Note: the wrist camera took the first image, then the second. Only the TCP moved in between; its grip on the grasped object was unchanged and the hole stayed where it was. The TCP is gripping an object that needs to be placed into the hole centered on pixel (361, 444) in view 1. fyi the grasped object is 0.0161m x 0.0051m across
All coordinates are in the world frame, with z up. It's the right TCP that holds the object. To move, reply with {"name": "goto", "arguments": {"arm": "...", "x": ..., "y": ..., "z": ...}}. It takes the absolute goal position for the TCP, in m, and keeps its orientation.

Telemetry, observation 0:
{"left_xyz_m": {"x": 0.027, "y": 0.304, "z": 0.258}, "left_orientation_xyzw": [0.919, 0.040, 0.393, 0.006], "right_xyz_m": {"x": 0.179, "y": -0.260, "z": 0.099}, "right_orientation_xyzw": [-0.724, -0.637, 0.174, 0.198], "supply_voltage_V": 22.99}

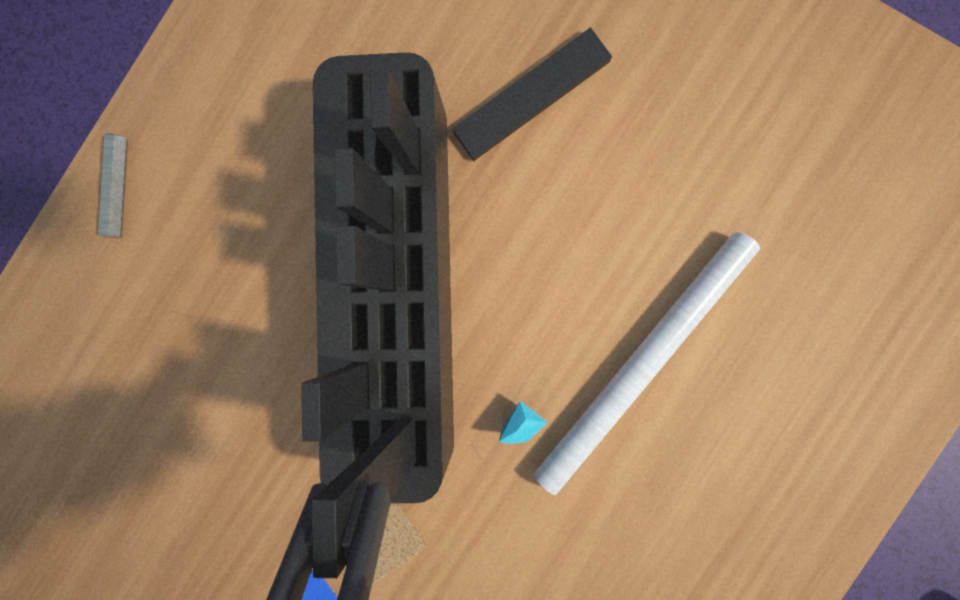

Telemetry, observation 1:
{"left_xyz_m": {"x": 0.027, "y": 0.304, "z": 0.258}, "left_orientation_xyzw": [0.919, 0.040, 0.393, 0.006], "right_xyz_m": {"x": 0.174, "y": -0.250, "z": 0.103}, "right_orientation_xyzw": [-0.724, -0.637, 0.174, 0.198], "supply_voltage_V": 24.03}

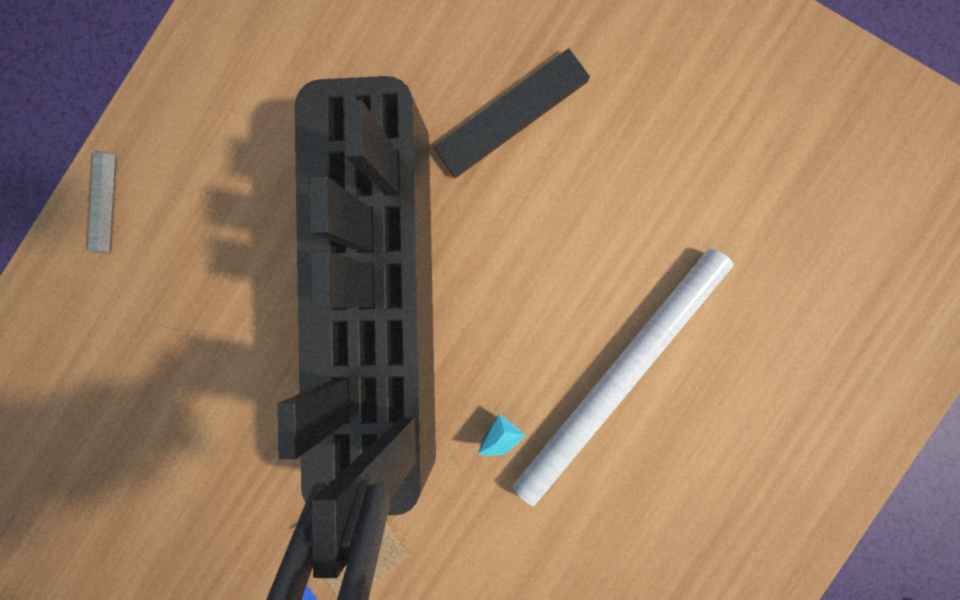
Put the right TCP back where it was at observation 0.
{"name": "goto", "arguments": {"arm": "right", "x": 0.179, "y": -0.260, "z": 0.099}}
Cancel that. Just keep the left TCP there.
{"name": "goto", "arguments": {"arm": "left", "x": 0.027, "y": 0.304, "z": 0.258}}
